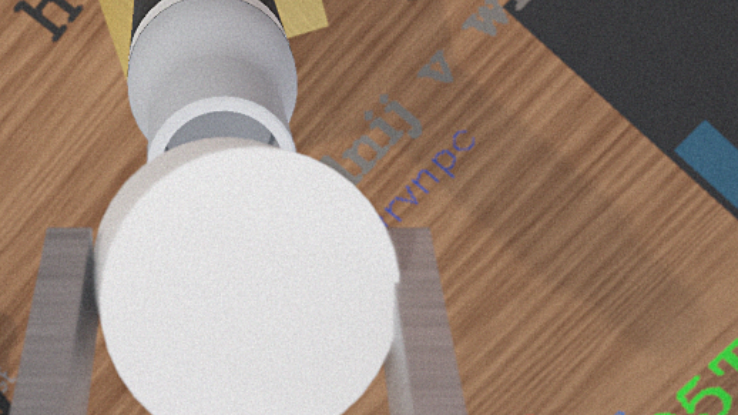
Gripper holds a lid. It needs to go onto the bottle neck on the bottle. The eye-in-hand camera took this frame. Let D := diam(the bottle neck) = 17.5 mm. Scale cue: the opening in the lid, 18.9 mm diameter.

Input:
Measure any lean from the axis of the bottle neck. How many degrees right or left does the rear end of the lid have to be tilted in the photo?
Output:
8° left.

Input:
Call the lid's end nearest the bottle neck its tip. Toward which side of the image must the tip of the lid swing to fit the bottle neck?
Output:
Right

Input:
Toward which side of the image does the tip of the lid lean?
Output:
Left

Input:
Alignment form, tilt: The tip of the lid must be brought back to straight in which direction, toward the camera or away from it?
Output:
The tip must be brought back 16° toward the camera.

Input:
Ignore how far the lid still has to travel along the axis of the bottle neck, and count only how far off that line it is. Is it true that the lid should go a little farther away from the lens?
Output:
Yes

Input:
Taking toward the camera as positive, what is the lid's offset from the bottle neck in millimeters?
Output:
3.8 mm

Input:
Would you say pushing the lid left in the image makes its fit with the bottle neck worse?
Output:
Yes

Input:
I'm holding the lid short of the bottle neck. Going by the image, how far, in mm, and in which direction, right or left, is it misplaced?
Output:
0.9 mm, left

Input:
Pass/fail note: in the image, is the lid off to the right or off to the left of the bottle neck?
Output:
Off to the left
